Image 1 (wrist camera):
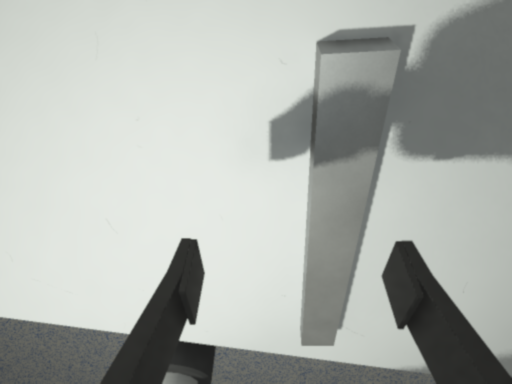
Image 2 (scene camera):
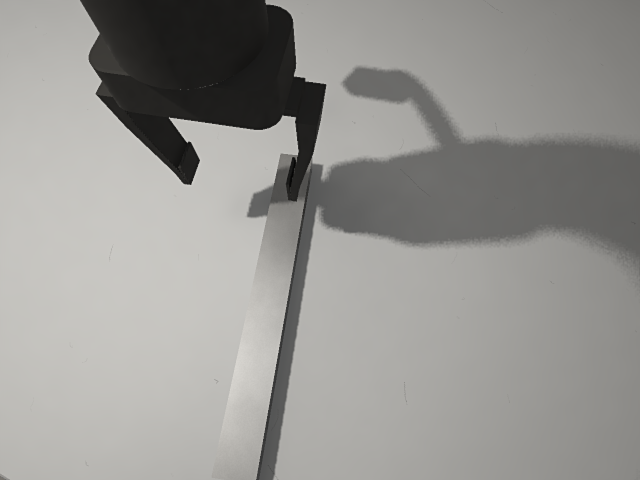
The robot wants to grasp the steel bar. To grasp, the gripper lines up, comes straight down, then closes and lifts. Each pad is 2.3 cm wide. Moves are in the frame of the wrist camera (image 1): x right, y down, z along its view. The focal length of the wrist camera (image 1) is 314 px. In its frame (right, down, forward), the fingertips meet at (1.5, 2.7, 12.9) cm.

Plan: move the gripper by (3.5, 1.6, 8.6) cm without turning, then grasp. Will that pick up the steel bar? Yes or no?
Yes

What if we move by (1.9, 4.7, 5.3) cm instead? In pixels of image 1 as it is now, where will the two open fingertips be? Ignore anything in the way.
(250, 318) and (382, 321)

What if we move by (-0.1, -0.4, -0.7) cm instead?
(195, 250) and (392, 252)

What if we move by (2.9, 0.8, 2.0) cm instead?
(269, 264) and (431, 266)
